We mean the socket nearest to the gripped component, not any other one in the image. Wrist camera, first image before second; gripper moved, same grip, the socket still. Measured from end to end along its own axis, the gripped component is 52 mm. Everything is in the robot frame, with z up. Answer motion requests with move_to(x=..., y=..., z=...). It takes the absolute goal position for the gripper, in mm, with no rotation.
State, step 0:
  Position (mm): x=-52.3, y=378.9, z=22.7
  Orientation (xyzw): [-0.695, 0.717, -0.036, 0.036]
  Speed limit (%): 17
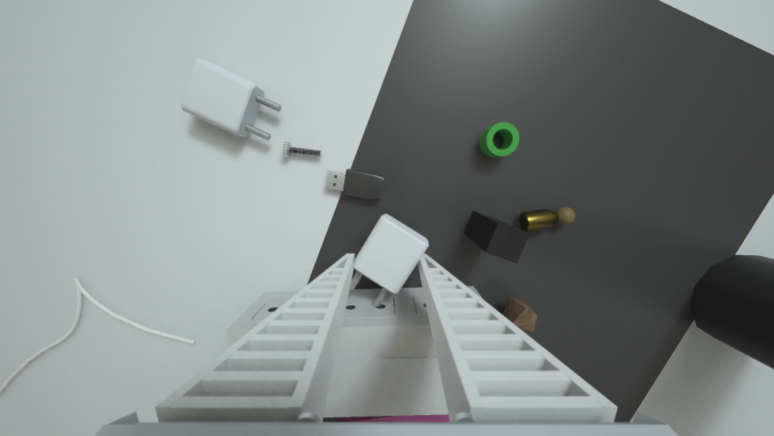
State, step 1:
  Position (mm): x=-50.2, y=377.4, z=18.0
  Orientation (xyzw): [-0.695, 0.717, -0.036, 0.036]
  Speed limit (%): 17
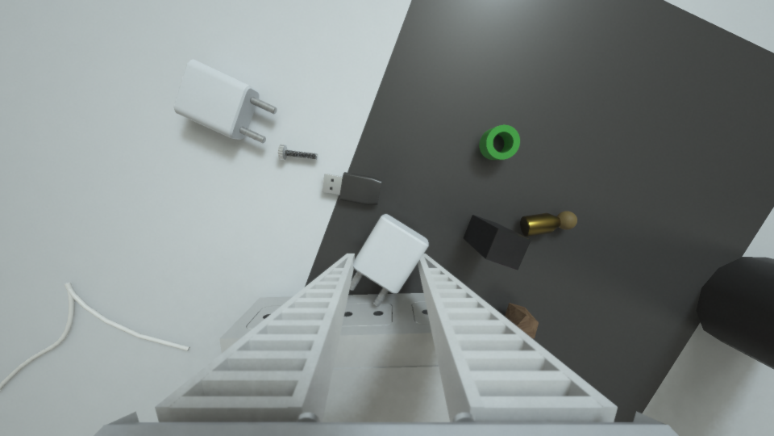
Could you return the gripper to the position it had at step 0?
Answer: move_to(x=-52.3, y=378.9, z=22.7)
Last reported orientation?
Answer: [-0.695, 0.717, -0.036, 0.036]
